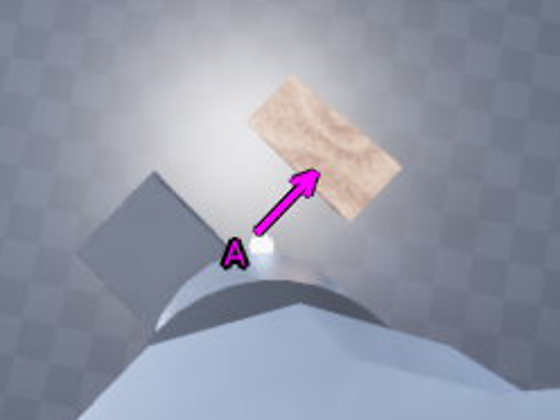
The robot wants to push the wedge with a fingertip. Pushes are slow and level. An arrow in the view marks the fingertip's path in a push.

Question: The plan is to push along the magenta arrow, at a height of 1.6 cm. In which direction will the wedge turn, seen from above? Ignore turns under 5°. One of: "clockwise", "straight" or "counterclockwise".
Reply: straight
